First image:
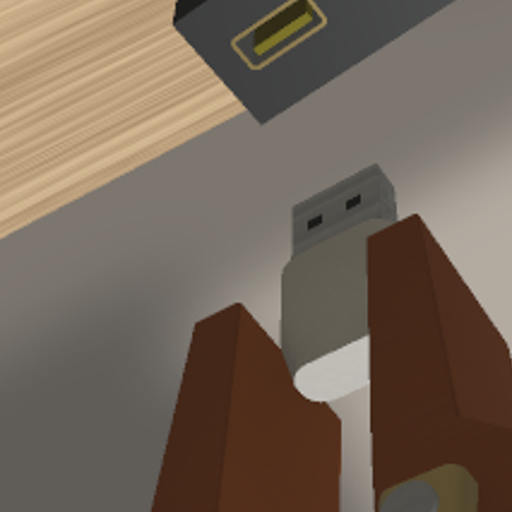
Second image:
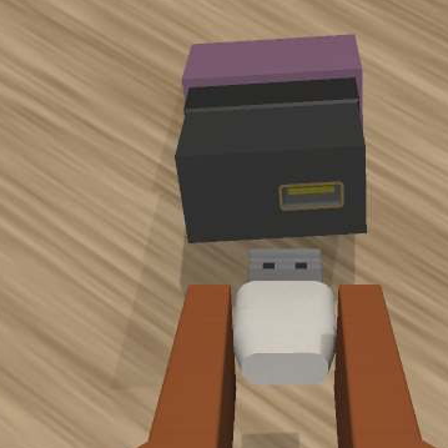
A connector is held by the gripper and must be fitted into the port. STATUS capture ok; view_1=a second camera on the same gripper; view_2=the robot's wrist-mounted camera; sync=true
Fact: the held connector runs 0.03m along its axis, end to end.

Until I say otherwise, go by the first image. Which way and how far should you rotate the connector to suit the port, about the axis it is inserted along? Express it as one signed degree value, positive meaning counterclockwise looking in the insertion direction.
+4°
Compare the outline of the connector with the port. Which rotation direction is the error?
Clockwise
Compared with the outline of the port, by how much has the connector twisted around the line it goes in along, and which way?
Clockwise, 4°.
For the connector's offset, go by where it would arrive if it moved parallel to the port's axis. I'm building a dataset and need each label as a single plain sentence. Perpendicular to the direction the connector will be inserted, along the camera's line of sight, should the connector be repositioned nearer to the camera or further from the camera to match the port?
It should be repositioned nearer to the camera.
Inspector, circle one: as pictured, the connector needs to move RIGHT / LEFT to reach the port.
Left
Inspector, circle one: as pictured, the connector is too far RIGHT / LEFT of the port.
Right
